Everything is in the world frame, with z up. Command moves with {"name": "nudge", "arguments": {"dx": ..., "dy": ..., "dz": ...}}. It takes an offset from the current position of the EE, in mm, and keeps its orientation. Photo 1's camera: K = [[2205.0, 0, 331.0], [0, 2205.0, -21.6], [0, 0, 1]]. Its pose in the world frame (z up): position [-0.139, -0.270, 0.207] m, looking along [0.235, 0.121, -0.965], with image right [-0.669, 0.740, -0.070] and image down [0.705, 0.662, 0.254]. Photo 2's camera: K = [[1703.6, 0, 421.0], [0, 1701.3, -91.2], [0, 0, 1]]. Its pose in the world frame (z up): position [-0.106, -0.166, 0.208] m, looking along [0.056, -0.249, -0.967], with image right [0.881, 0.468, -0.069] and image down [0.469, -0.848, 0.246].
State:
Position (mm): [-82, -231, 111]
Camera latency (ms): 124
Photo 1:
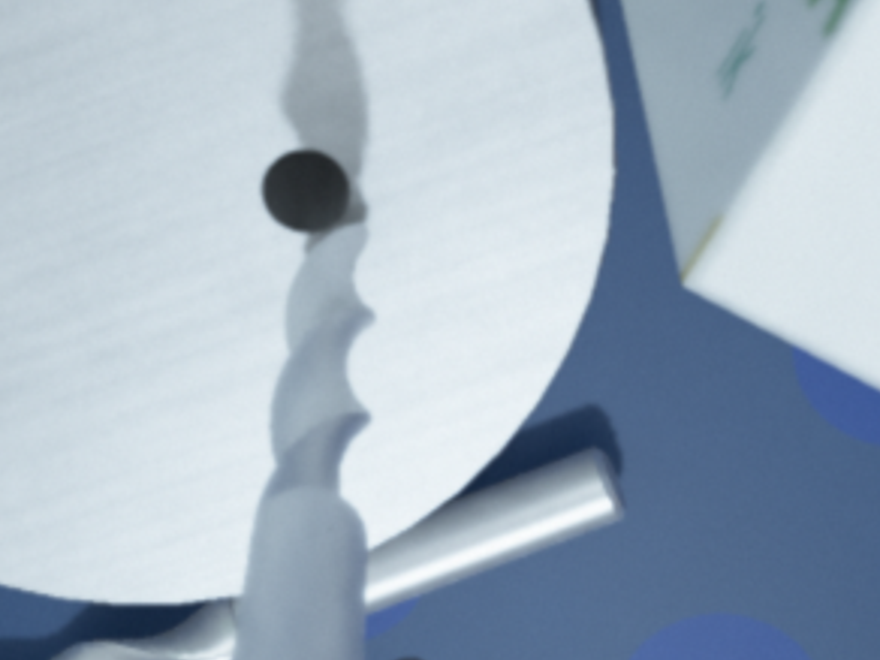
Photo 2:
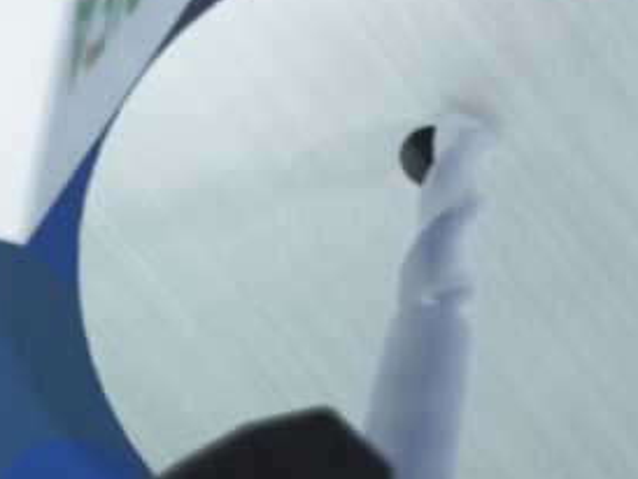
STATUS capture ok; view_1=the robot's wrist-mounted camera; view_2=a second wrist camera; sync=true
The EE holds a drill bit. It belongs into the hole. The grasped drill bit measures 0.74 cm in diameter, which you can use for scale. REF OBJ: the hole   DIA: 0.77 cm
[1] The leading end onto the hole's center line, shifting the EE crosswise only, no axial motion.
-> {"name": "nudge", "arguments": {"dx": -2, "dy": -5, "dz": 0}}
